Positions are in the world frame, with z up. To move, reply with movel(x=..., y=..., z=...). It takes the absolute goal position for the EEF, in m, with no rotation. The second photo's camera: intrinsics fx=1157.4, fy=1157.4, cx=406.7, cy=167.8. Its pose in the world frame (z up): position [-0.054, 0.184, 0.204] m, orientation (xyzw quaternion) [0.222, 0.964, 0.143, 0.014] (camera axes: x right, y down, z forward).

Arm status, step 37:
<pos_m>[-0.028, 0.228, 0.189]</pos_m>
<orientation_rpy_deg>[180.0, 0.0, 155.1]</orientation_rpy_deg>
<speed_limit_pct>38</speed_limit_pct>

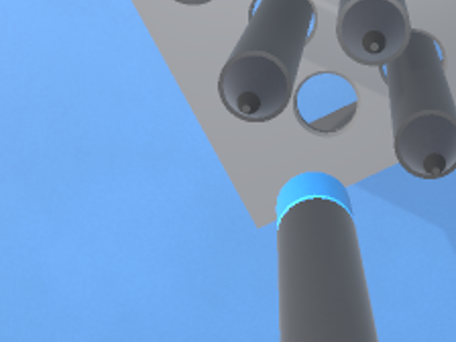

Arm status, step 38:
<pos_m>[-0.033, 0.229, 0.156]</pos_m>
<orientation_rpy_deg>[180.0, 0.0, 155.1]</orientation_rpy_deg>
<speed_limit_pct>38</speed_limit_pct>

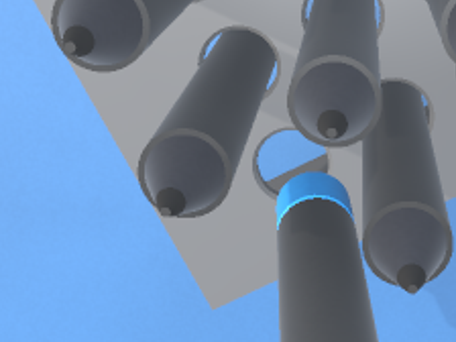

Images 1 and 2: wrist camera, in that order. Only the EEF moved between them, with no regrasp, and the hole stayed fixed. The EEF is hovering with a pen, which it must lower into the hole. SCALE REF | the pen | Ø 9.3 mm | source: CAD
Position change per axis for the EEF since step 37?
[-0.005, 0.001, -0.033]
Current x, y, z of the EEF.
[-0.033, 0.229, 0.156]
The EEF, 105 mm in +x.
movel(x=0.072, y=0.229, z=0.156)
